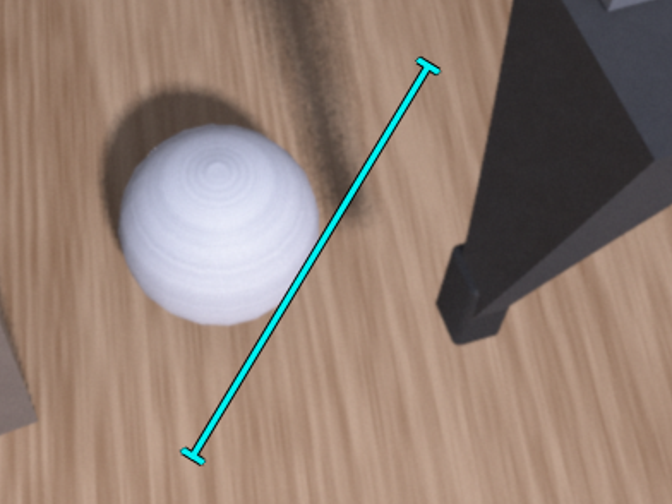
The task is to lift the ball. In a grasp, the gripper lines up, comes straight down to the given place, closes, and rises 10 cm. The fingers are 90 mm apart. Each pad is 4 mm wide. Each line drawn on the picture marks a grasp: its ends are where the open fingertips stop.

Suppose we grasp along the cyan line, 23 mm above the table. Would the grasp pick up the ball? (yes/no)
no
